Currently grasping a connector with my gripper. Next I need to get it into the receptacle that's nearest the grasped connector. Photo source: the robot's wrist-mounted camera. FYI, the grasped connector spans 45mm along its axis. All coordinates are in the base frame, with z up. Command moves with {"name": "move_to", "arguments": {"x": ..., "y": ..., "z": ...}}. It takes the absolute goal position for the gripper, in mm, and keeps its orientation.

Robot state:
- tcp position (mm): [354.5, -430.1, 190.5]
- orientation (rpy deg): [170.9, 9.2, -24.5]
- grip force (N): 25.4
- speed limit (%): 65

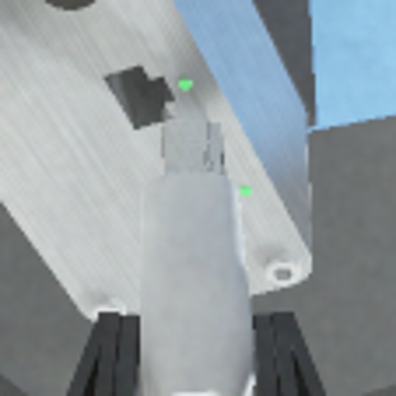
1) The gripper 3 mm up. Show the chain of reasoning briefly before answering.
Now at [354.5, -430.1, 190.5]
Move by [0.0, 0.0, 3.0]
x: 354.5 + 0.0 = 354.5
y: -430.1 + 0.0 = -430.1
z: 190.5 + 3.0 = 193.5
Answer: {"name": "move_to", "arguments": {"x": 354.5, "y": -430.1, "z": 193.5}}
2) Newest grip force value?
25.4 N
